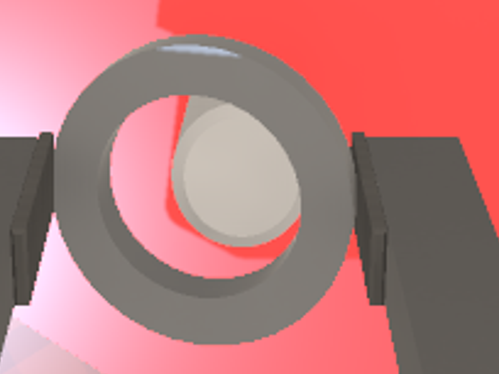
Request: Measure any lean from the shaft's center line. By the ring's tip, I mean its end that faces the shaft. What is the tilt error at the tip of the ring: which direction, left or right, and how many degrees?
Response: Right, 13°
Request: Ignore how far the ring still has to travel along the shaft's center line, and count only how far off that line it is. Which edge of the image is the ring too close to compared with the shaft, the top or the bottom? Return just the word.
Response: top
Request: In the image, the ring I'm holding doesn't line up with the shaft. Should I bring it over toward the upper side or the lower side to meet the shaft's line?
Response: lower
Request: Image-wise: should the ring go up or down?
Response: Down
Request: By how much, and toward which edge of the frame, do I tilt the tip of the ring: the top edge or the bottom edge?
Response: 13° toward the bottom edge
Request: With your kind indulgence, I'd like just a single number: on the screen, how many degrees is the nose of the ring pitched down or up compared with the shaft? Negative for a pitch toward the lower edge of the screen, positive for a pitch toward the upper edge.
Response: +13°
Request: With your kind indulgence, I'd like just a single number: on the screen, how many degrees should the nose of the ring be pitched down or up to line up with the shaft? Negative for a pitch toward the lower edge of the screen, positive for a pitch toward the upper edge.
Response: -13°
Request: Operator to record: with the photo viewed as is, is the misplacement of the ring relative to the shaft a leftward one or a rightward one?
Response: Leftward
